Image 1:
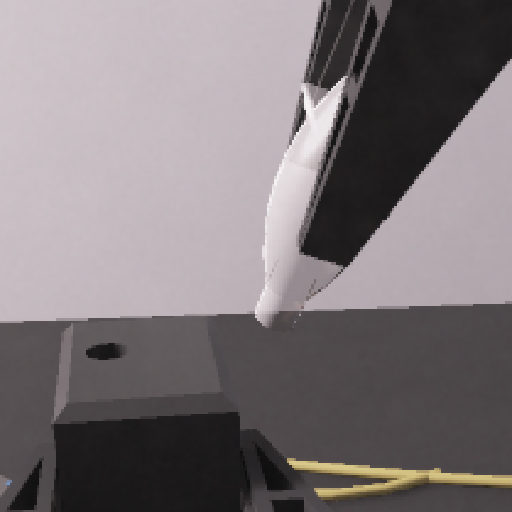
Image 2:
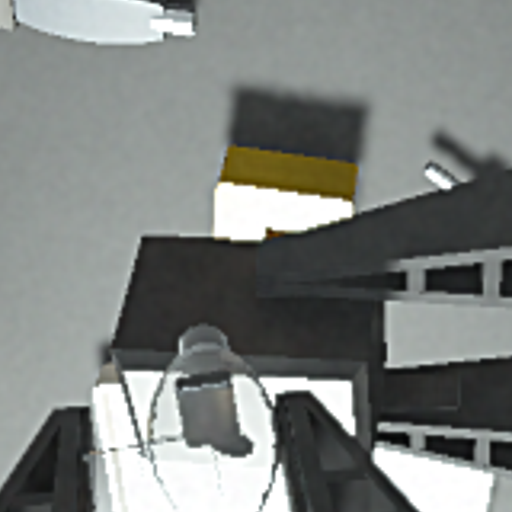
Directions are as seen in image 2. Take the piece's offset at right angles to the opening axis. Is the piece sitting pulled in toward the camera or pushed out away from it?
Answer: Pulled in toward the camera, 25.7 mm.
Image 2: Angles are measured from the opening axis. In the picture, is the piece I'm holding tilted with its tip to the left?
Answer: Yes
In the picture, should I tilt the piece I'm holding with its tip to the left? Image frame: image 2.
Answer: No
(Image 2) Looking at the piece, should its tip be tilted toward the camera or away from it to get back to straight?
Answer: toward
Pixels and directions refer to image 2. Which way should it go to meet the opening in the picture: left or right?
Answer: Right
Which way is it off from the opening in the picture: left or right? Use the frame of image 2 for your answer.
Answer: Left
